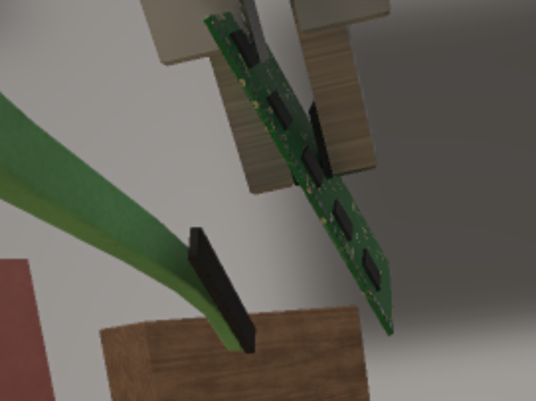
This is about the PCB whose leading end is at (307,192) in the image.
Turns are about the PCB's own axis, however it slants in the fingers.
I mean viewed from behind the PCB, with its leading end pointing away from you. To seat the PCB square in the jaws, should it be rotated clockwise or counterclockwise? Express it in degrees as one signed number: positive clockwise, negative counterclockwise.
-16.2
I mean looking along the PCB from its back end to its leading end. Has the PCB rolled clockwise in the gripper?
Yes
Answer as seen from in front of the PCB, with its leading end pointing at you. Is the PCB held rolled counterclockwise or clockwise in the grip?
Counterclockwise
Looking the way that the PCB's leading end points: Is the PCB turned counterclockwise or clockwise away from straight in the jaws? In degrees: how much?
16.2 deg clockwise
